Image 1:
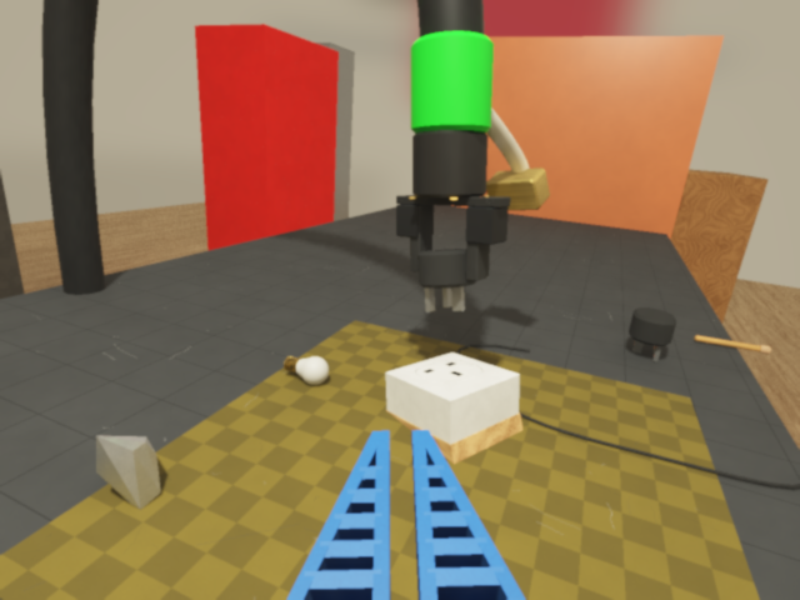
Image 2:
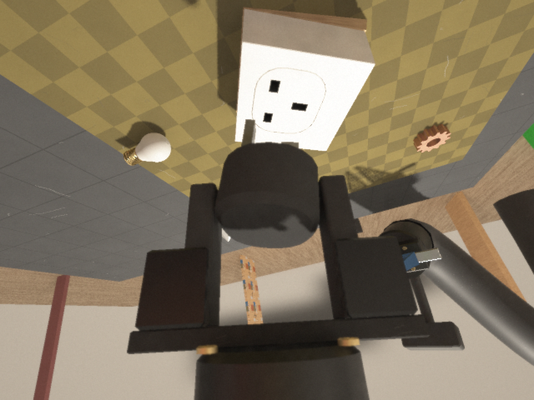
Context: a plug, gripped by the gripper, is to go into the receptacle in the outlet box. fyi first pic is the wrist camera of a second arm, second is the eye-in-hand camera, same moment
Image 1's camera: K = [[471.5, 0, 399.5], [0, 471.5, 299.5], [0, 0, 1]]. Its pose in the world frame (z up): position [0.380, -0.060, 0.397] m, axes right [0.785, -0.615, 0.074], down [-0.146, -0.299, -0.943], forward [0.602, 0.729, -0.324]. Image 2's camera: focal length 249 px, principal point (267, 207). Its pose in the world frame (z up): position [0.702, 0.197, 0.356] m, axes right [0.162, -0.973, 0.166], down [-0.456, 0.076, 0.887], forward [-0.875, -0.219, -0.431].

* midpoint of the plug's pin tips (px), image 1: (450, 309)
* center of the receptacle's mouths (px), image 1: (449, 370)
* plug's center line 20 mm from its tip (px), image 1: (448, 282)
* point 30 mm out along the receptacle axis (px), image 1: (448, 330)
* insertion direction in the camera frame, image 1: [0.03, 0.98, 0.20]
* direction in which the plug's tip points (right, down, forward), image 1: [0.06, 0.99, 0.12]
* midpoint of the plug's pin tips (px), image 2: (273, 143)
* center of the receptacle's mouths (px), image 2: (286, 105)
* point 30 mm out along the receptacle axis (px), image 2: (289, 144)
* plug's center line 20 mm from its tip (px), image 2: (270, 178)
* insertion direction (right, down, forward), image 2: [0.00, -0.89, 0.46]
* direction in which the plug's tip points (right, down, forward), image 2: [0.07, -0.87, 0.49]
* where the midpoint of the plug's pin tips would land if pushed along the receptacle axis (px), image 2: (272, 84)
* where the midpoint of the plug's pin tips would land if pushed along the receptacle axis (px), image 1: (450, 363)
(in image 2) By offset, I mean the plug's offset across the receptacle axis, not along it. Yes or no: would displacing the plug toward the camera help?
No
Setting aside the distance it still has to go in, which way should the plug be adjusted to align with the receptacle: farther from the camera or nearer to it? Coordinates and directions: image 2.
Farther
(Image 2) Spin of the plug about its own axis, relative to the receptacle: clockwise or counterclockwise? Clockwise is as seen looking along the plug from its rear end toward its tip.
counterclockwise
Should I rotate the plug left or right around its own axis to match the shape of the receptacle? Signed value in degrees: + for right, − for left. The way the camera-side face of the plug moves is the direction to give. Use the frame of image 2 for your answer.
11
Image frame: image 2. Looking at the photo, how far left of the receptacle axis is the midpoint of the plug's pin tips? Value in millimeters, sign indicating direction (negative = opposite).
8
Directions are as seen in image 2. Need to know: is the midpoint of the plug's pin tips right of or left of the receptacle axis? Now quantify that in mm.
8 mm left
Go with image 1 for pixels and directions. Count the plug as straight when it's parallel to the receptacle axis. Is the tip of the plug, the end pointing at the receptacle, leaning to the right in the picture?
Yes
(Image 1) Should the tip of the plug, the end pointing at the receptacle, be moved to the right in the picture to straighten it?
No
